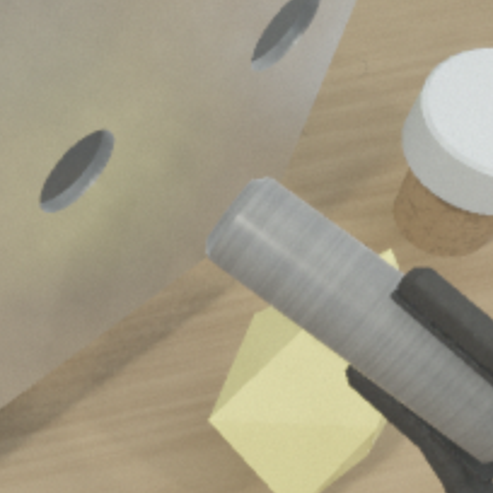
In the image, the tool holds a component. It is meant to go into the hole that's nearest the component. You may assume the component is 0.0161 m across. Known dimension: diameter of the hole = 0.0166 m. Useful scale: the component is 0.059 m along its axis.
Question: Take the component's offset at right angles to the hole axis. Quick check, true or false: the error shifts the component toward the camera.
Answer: False
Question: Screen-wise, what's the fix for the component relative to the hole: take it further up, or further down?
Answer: Take it further down on the screen.
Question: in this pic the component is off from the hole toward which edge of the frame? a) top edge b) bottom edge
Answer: a
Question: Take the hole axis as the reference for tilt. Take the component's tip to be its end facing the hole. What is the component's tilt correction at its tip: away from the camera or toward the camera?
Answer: The tip needs 13° away from the camera.
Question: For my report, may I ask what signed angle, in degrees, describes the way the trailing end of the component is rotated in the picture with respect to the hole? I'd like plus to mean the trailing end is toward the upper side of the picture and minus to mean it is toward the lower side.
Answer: +5°
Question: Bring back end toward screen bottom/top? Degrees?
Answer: Toward screen bottom, 5°
